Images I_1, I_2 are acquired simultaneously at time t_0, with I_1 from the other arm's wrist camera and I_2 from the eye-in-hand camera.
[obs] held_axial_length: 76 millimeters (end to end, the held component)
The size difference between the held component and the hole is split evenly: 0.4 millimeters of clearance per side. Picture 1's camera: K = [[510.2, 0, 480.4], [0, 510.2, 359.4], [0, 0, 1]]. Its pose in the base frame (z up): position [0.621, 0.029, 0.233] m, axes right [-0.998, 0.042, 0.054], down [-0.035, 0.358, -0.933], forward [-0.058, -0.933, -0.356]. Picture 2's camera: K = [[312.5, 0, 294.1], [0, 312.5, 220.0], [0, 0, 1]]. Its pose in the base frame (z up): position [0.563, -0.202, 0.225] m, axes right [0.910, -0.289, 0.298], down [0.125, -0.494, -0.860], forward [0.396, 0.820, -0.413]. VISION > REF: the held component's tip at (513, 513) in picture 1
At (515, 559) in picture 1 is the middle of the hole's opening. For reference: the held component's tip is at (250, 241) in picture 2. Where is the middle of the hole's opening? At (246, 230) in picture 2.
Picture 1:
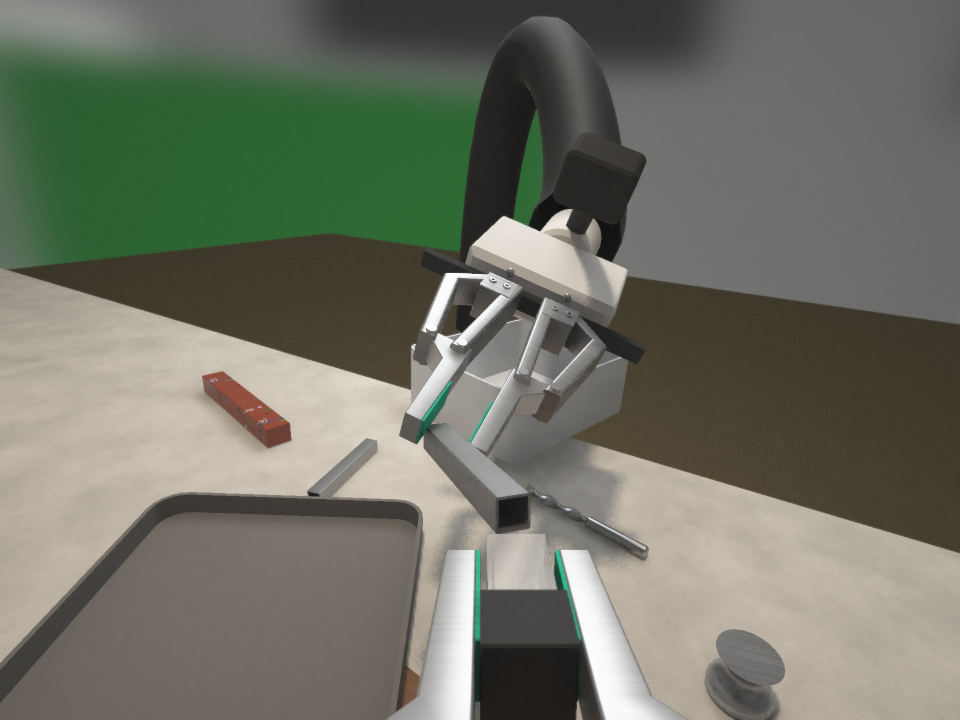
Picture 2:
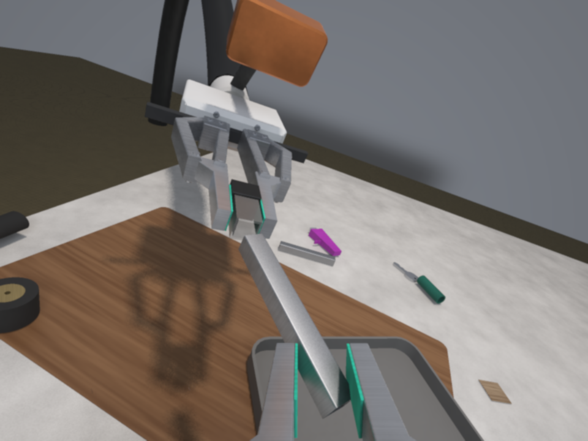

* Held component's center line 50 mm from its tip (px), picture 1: (455, 455)
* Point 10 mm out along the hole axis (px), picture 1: (512, 535)
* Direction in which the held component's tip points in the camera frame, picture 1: [0.35, 0.13, -0.93]
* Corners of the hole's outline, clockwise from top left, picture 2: (238, 220), (259, 224), (252, 240), (232, 236)
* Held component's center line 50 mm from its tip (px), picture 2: (301, 337)
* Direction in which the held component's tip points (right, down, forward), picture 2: [-0.47, -0.69, 0.55]
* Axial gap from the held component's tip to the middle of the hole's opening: 13.7 mm
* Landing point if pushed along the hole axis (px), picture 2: (248, 224)
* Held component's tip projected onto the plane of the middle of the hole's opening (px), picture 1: (516, 543)
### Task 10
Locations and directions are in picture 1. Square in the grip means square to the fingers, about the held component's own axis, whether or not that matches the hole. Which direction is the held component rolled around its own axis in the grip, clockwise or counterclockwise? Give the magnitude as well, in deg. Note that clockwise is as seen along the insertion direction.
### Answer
Clockwise, 27 deg
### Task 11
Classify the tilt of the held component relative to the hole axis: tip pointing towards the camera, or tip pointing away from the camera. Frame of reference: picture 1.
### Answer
Towards
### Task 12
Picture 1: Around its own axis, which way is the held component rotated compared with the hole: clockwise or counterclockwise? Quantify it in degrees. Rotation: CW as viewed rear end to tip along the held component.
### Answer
Counterclockwise, 1 deg
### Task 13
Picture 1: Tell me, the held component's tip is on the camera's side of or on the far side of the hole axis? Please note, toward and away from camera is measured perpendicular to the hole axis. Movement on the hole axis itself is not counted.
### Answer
Camera's side
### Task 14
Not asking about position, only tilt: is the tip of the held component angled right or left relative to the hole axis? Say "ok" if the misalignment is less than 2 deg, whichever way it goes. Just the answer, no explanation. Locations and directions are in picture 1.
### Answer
Right
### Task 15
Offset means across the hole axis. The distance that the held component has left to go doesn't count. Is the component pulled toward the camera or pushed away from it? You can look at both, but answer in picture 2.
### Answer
pulled
